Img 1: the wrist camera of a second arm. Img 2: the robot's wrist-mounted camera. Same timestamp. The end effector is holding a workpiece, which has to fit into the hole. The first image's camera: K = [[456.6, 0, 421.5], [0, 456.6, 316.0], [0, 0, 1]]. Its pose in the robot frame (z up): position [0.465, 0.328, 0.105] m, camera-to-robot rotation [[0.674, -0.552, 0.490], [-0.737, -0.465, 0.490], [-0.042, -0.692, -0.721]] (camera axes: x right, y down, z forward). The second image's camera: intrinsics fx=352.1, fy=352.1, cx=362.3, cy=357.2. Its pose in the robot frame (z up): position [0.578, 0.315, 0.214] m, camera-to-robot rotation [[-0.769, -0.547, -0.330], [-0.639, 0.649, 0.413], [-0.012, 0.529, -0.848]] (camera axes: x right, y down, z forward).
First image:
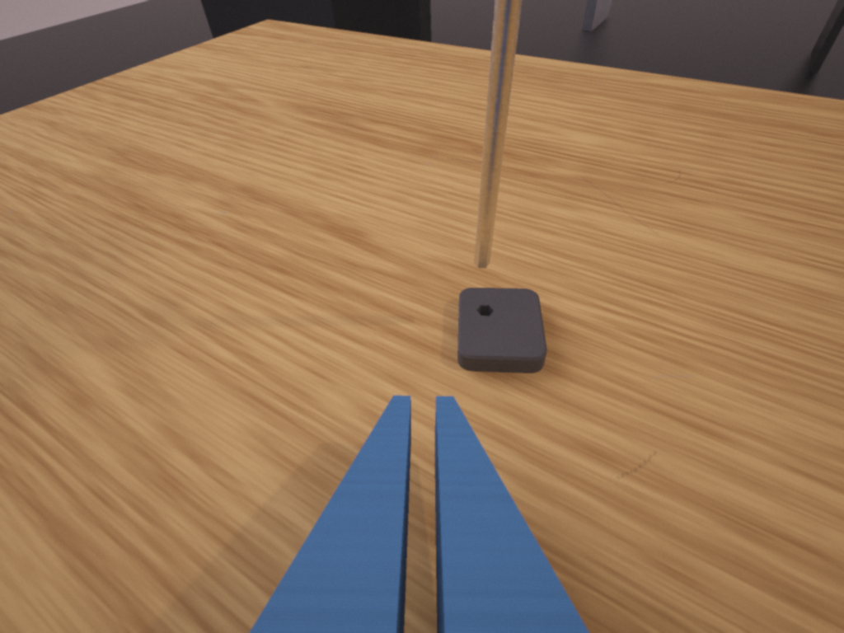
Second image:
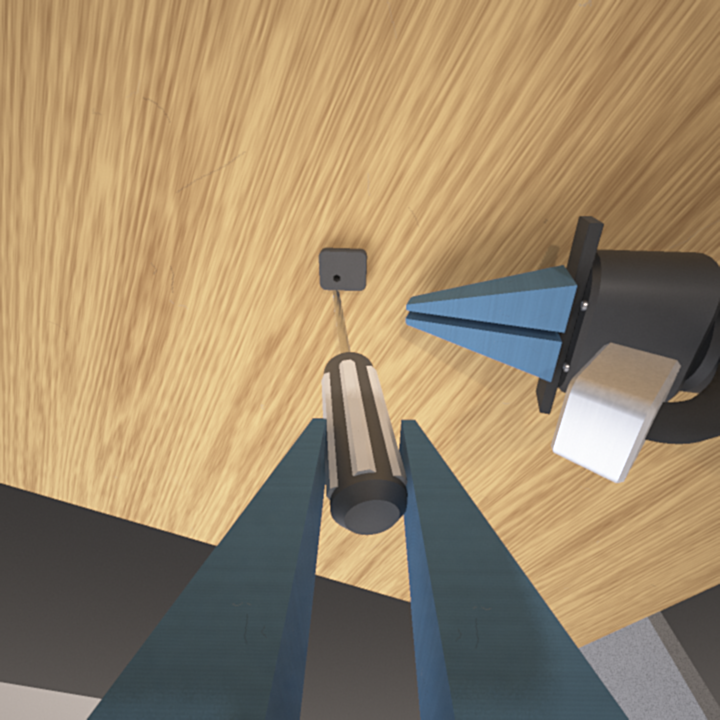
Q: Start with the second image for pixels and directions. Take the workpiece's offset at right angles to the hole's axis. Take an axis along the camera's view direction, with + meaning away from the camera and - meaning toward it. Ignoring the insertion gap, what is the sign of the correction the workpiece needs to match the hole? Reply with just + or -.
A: -

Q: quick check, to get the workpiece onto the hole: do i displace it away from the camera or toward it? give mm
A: toward the camera, 1.8 mm
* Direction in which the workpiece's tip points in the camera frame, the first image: [0.04, 0.59, 0.81]
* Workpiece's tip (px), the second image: [336, 293]
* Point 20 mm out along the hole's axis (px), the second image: [334, 290]
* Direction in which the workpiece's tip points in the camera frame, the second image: [-0.12, -0.51, 0.85]
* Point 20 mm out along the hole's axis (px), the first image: [489, 257]
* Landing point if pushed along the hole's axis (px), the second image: [338, 281]
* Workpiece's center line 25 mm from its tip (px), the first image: [489, 187]

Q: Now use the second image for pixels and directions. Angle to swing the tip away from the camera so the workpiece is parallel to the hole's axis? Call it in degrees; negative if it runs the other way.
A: -3

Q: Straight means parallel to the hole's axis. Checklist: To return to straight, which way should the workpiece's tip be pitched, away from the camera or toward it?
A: The tip should be pitched 3° toward the camera.
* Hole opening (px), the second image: [336, 278]
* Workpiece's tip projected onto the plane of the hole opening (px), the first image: [478, 312]
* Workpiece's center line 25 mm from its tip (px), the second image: [338, 311]
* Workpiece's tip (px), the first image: [481, 263]
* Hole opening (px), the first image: [485, 310]
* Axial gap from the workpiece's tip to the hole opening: 18.8 mm

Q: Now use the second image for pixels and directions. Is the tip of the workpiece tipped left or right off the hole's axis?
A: Left

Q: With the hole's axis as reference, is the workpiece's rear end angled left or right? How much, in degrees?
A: 7° right
